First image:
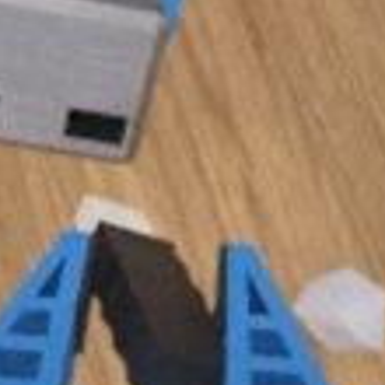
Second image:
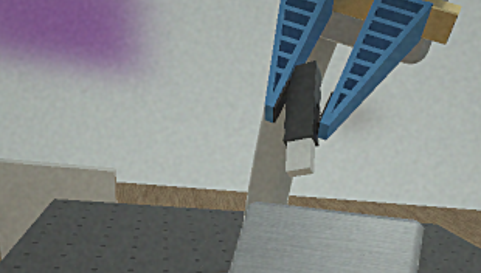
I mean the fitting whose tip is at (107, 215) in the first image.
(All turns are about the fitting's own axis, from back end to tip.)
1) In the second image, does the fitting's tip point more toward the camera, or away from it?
toward
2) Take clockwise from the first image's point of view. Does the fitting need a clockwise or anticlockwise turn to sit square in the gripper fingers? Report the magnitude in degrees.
22 degrees anticlockwise
